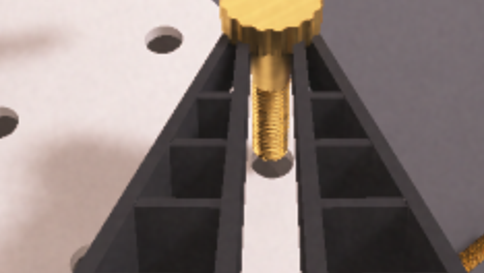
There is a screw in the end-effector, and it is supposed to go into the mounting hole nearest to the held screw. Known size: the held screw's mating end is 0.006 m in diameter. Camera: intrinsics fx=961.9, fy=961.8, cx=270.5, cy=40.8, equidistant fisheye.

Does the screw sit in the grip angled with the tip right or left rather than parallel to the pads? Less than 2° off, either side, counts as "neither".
neither
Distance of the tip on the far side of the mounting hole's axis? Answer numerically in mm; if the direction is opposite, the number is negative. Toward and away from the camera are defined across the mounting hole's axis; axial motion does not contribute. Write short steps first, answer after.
Tip at (270, 147), mounting hole at (272, 160)
Gap along the axis ≈ 3.1 mm
Pushed straight in, it lands at (270, 158)
Its miss has a component of 2.6 px to the far side
Scale that way ≈ 4.84 px/mm
Offset = 2.6 / 4.84 = 0.5 mm
Answer: 0.5
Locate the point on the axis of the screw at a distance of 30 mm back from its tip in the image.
(271, 17)
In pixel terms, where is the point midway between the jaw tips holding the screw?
(270, 38)
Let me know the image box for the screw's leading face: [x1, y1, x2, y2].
[252, 133, 288, 161]
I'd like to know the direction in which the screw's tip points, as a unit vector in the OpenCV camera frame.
[0.00, 0.69, 0.72]
